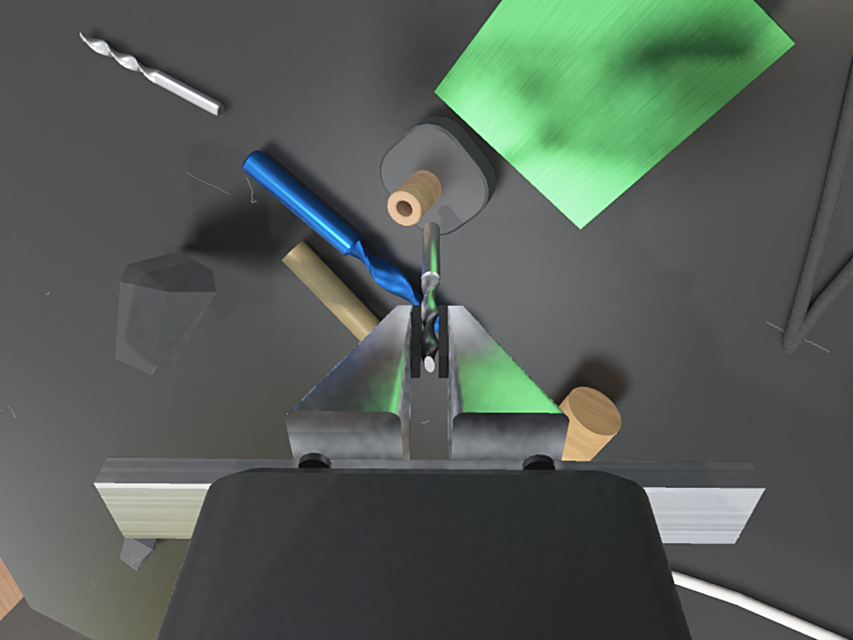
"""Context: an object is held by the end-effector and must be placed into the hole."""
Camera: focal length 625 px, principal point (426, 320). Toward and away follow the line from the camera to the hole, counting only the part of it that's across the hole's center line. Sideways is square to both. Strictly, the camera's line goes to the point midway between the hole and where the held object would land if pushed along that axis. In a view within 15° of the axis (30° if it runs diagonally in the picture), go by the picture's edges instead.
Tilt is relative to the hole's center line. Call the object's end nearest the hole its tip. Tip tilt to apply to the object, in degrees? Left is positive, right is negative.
-18°
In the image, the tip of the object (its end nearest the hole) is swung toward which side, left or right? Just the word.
left
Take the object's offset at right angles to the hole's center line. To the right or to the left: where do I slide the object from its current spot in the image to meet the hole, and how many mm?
To the left, 9.3 mm
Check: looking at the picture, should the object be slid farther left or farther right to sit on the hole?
Farther left
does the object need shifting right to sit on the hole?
no
